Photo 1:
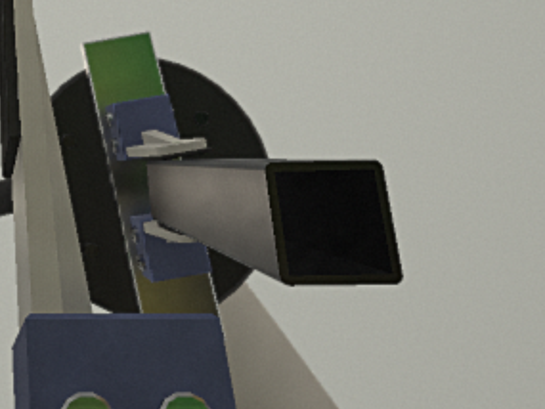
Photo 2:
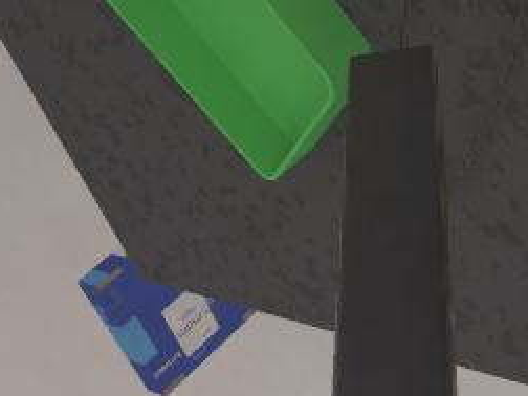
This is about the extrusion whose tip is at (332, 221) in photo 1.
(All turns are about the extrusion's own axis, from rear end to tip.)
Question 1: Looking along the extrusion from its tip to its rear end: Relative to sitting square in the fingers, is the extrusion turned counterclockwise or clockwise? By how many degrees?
Clockwise, 7.8°

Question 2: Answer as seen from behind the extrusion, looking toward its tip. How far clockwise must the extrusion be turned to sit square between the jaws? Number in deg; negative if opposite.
+7.8

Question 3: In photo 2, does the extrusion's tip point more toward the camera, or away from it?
Away

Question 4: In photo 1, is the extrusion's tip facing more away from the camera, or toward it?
Toward
